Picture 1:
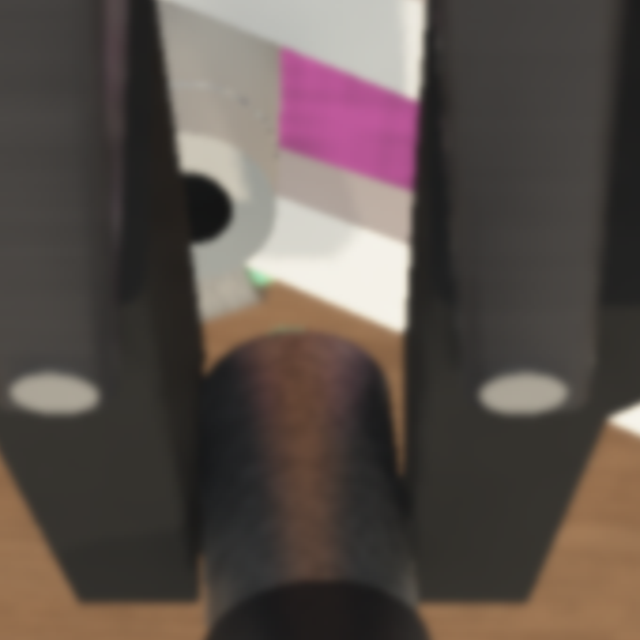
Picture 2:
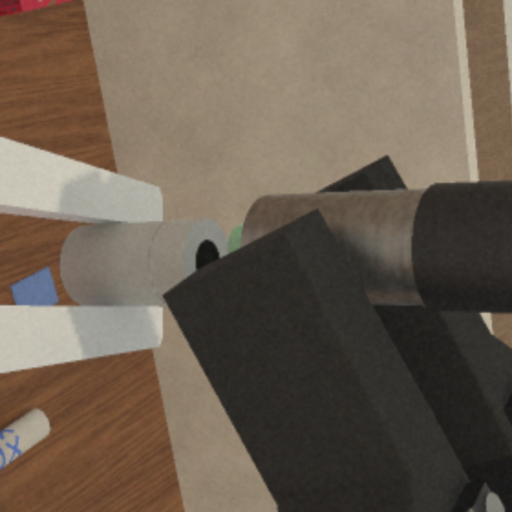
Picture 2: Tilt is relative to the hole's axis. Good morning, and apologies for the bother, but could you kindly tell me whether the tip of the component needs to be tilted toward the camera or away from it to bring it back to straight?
Toward
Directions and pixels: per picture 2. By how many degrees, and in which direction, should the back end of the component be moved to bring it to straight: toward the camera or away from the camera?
3.9°, away from the camera
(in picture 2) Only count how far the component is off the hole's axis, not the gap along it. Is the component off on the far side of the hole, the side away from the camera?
No
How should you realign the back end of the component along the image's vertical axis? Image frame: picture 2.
Tilt it up
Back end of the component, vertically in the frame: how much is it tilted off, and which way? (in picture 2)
1.7°, down
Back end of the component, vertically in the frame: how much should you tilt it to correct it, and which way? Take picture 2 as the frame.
1.7°, up
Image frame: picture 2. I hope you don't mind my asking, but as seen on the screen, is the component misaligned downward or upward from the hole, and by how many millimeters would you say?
Upward, 1.9 mm
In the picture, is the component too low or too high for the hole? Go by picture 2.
It's too high in the picture.
